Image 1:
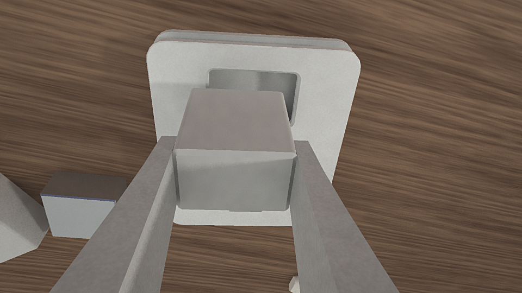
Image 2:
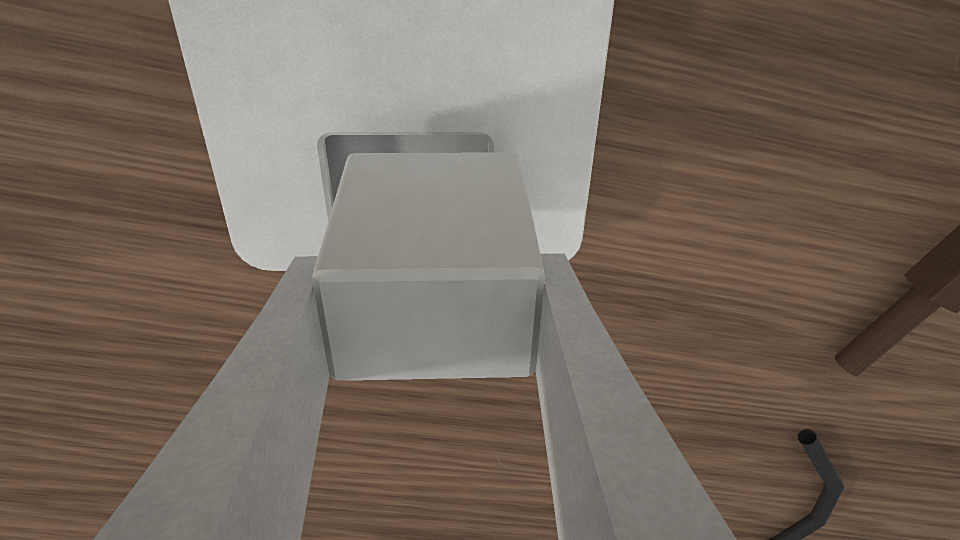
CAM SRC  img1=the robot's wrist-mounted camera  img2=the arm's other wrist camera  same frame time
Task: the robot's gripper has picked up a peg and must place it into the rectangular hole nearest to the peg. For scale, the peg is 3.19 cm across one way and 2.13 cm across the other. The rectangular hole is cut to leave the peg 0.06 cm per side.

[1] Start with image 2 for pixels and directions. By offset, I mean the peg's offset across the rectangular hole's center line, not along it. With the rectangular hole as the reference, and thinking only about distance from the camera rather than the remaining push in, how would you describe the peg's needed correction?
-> Further from the camera
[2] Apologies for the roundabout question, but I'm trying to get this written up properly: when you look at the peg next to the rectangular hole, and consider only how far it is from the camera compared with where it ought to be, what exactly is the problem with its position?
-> It's too close to the camera
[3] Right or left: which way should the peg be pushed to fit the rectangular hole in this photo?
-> It should be pushed to the left.
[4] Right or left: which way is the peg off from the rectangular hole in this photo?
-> It's off to the right.
